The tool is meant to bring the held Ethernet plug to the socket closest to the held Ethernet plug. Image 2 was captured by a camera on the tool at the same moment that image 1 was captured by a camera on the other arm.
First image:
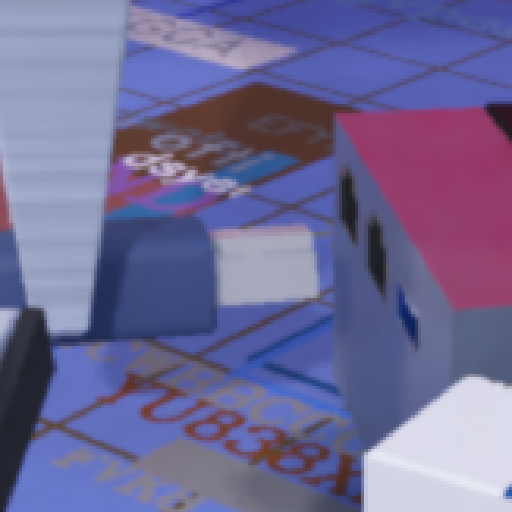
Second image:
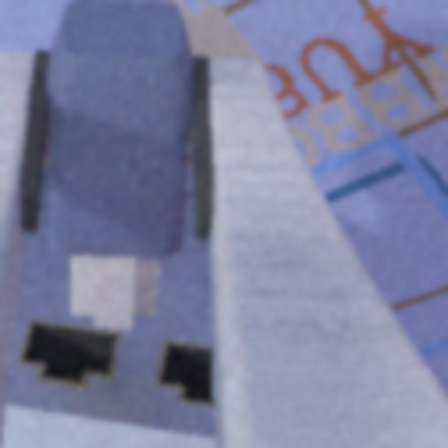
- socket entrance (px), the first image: (376, 259)
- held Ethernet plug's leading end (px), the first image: (310, 265)
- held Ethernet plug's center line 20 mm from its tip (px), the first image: (171, 275)
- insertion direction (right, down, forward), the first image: [0.96, -0.08, 0.27]
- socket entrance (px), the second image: (70, 348)
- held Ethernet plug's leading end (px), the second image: (113, 298)
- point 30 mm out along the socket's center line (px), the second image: (71, 191)
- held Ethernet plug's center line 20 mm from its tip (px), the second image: (117, 191)
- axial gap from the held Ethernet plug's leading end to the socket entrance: 8.5 mm
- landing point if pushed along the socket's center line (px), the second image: (112, 339)
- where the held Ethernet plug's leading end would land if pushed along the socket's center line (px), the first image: (368, 261)
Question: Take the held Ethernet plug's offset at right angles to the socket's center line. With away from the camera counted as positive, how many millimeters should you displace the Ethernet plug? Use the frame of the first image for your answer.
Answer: -6.1 mm
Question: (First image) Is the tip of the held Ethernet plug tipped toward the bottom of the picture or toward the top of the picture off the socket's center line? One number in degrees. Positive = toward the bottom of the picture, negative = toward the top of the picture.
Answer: 0
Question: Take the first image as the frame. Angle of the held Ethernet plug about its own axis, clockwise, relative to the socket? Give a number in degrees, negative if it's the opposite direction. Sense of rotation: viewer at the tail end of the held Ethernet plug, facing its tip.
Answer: -8
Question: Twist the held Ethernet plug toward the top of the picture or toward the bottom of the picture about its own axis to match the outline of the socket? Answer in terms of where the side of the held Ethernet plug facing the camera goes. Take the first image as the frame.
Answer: down
